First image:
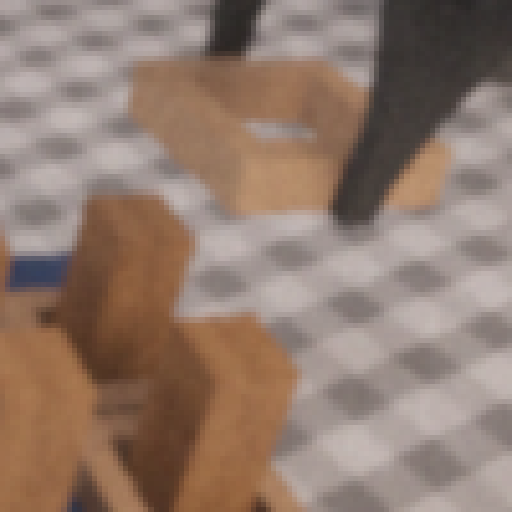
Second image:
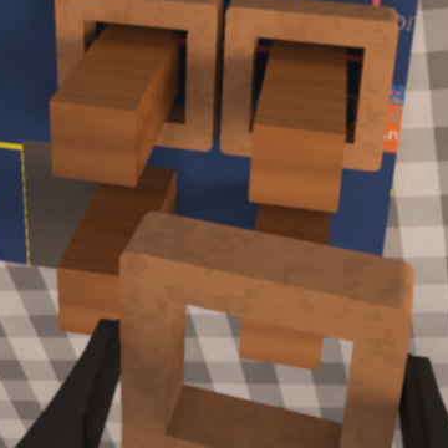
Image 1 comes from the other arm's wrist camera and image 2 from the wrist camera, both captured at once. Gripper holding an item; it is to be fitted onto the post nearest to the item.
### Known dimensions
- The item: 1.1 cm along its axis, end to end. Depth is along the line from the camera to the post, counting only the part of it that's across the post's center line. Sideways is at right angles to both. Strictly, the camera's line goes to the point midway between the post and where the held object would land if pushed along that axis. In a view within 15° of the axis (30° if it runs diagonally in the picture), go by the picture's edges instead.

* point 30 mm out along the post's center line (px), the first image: (279, 223)
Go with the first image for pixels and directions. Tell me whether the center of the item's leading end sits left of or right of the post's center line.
left
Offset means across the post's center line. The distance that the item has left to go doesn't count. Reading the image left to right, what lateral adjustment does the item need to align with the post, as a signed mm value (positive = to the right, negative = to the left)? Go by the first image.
+5 mm
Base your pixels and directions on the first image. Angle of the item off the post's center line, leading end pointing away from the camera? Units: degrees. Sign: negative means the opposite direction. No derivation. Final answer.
-4
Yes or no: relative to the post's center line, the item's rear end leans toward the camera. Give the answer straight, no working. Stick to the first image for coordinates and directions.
no
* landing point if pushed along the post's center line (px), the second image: (286, 186)
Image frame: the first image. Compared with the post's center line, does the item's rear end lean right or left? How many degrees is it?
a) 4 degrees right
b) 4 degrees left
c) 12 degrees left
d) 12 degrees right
b
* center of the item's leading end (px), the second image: (266, 340)
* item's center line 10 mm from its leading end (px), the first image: (287, 106)
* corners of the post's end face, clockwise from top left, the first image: (172, 318), (254, 312), (302, 374), (217, 382)
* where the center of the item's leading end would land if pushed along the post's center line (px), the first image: (212, 342)
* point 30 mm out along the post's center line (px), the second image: (284, 260)
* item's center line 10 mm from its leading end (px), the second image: (253, 388)
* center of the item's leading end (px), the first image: (274, 155)
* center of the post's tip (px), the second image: (295, 168)
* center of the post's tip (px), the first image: (236, 345)
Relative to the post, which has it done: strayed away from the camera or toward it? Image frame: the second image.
away
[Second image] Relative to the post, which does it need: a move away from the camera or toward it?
toward
